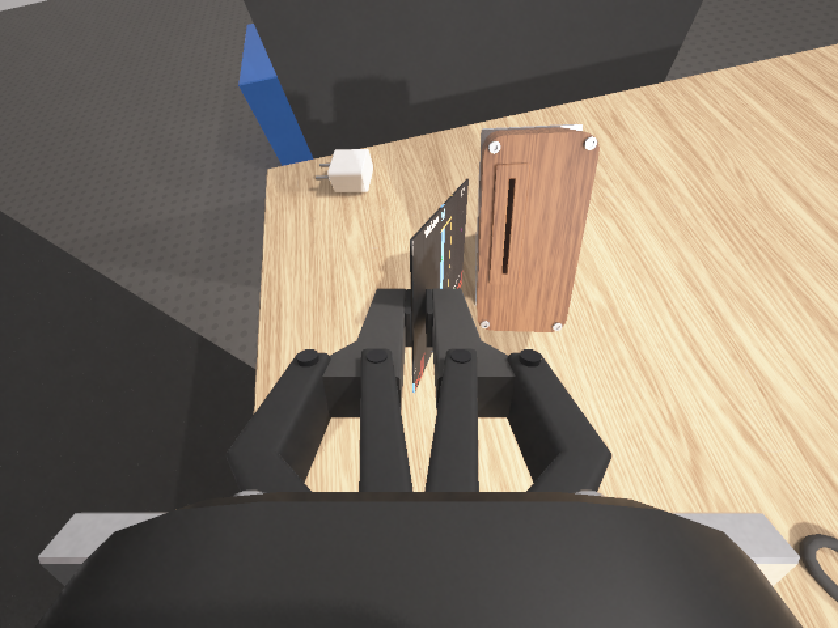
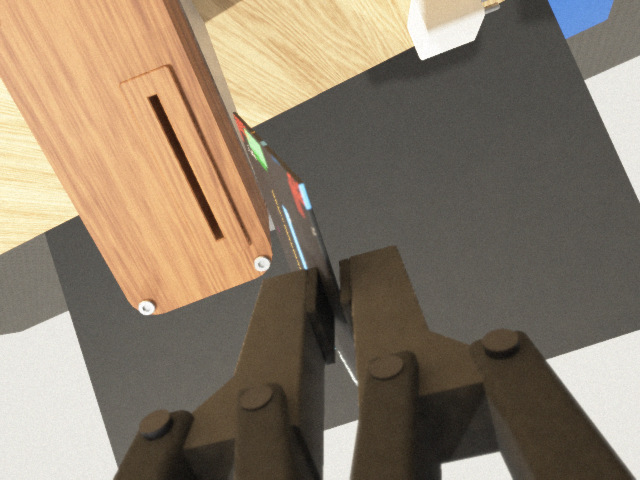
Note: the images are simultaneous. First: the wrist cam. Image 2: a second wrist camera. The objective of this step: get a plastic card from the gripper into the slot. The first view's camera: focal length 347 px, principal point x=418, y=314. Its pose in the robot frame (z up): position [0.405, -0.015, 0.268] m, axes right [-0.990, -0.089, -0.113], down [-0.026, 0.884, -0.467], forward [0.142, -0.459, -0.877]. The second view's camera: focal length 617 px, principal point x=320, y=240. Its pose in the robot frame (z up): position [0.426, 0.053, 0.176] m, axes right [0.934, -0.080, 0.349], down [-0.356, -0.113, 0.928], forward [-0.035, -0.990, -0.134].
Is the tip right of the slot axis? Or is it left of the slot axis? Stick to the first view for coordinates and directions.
Left

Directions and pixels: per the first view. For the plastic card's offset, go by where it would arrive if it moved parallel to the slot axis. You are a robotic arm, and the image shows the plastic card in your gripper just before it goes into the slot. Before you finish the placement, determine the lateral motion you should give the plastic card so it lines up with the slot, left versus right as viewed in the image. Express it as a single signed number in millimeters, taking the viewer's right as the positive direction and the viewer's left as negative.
+23.2 mm

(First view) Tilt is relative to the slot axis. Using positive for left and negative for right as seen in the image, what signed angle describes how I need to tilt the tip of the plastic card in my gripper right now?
9°

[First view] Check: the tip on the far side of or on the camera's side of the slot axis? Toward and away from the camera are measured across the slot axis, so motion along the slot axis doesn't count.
Camera's side

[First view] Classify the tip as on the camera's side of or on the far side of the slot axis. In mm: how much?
11.4 mm to the camera's side

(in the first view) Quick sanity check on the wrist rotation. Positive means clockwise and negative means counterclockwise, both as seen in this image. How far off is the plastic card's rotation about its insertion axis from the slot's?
3°

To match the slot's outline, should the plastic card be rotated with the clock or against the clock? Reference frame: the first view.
against
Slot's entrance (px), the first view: x=508, y=230
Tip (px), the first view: x=464, y=235
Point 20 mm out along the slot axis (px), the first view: x=511, y=241
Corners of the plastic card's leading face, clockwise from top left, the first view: x=466, y=181, x=468, y=181, x=461, y=281, x=460, y=281
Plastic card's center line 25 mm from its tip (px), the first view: x=454, y=253
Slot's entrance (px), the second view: x=188, y=171
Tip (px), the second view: x=264, y=195
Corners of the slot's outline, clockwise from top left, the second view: x=148, y=97, x=156, y=94, x=224, y=237, x=216, y=240
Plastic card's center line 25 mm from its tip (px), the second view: x=280, y=219
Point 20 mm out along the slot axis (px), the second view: x=183, y=189
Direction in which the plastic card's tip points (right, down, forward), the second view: [-0.25, -0.32, 0.91]
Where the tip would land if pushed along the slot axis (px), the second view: x=261, y=165
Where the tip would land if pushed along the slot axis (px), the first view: x=465, y=217
